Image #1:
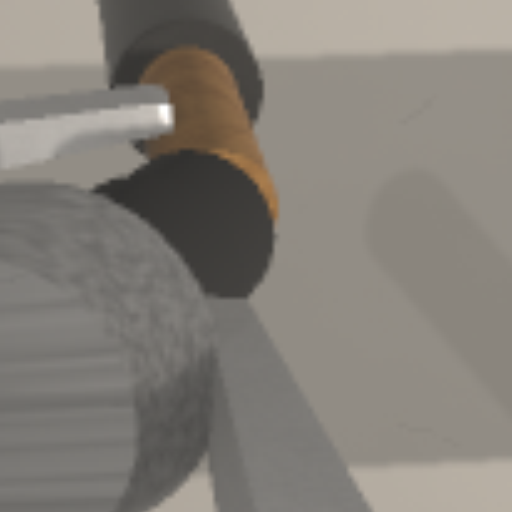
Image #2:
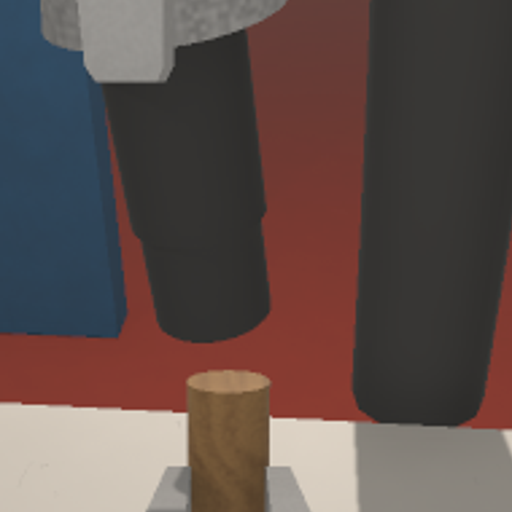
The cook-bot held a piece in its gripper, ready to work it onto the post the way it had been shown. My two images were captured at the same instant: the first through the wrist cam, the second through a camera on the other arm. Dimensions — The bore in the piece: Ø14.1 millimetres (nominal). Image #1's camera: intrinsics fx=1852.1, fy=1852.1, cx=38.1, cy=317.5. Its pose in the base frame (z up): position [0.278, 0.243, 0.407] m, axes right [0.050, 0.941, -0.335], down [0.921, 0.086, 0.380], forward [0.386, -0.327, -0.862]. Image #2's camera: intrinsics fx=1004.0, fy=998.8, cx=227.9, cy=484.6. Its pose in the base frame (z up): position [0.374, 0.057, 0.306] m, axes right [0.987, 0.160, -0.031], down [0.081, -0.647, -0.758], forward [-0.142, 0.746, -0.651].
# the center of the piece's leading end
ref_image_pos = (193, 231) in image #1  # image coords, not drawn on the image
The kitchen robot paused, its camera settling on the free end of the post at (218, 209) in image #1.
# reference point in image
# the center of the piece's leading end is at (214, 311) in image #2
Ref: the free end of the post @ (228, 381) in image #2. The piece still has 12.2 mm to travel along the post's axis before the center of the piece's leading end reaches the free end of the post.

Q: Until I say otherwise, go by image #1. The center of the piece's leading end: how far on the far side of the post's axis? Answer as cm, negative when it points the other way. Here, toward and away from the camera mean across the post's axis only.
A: -0.24

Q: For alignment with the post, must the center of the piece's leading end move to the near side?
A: No

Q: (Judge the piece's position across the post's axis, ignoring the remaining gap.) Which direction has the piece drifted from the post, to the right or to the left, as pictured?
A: It has drifted to the left.

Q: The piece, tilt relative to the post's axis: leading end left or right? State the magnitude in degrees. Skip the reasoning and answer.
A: 19° right

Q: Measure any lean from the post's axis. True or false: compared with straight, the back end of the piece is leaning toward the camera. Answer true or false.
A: true

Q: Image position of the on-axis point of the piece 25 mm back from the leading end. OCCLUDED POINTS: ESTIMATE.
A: (120, 295)

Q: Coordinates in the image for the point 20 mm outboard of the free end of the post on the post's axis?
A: (234, 269)

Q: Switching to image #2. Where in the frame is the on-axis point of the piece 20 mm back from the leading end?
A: (194, 193)

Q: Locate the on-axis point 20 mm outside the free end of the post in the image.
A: (228, 258)

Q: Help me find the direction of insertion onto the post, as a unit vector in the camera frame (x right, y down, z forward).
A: [0.00, 0.93, 0.36]

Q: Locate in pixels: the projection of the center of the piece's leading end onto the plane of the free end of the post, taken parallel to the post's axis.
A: (214, 386)

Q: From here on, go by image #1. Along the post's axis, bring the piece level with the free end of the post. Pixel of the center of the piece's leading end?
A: (185, 197)

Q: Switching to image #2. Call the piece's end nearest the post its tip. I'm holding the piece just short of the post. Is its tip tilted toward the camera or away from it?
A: Away from the camera.

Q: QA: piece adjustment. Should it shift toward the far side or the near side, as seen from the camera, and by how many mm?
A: Far side, 3.3 mm
